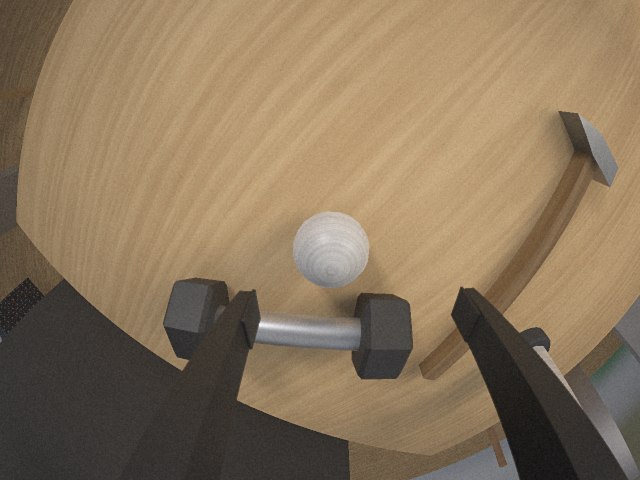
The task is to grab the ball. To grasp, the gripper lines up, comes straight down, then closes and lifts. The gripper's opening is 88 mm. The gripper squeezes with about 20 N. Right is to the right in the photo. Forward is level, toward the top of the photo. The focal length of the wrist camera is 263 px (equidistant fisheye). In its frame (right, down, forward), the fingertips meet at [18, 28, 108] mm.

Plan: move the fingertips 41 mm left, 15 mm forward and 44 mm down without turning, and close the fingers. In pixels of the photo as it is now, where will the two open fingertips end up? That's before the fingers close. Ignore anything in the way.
[205, 230] and [360, 229]

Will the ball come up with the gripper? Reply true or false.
false

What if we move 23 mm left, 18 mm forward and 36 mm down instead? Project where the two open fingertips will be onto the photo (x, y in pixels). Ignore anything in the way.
[228, 230] and [396, 231]

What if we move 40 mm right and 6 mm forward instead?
[353, 294] and [522, 284]

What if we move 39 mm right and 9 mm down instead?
[347, 293] and [507, 285]

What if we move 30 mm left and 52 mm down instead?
[230, 246] and [374, 247]
